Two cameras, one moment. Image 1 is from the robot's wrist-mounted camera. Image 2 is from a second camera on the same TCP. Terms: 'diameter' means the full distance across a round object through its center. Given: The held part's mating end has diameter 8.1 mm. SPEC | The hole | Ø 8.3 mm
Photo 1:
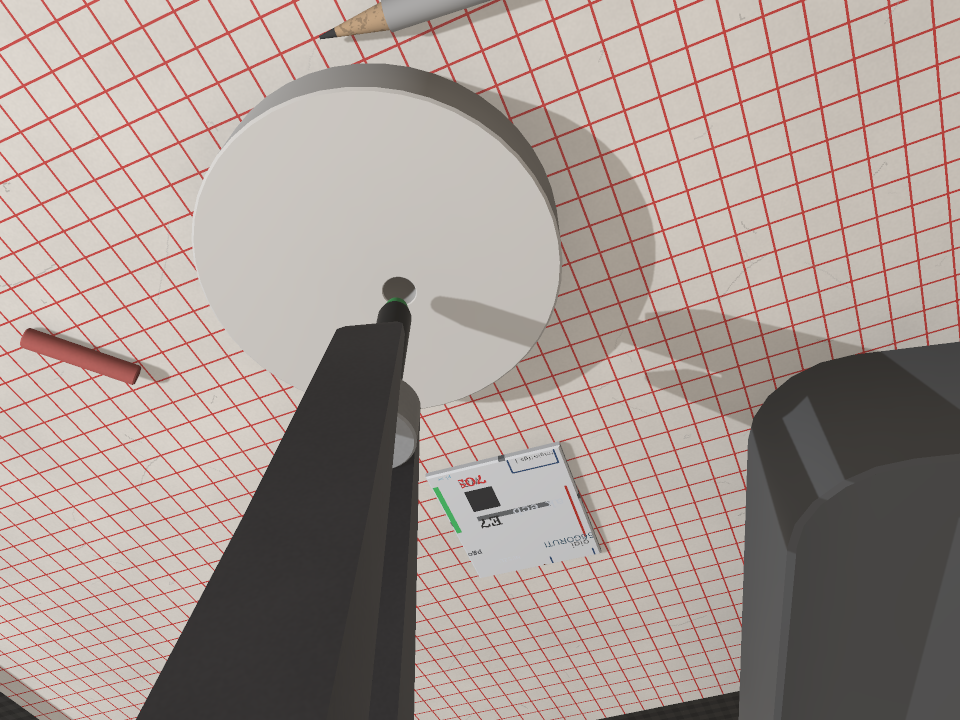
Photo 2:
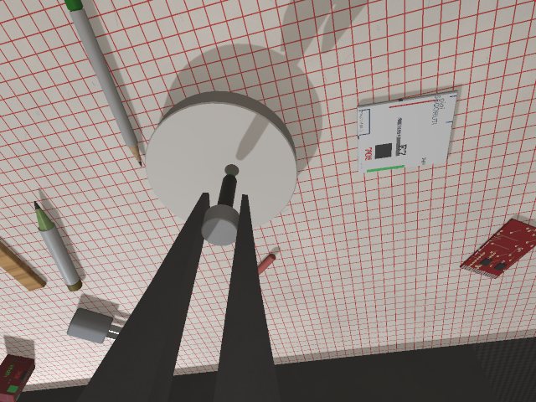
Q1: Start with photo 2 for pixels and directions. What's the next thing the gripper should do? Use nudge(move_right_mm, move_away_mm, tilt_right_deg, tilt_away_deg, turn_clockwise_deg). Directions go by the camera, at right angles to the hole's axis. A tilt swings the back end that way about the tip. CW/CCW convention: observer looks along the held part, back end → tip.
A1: nudge(0.0, 0.0, 0, 0, 0)
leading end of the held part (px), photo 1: [396, 306]
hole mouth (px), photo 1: [399, 291]
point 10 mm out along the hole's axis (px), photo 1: [395, 313]
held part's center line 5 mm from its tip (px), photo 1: [394, 317]
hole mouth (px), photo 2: [231, 170]
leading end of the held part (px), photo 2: [230, 176]
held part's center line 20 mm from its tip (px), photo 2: [226, 197]
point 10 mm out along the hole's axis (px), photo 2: [230, 179]
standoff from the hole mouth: 6.7 mm
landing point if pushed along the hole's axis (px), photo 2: [231, 170]
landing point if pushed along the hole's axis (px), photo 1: [399, 291]
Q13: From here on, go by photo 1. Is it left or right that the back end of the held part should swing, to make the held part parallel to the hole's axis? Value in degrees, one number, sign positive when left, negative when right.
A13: 0
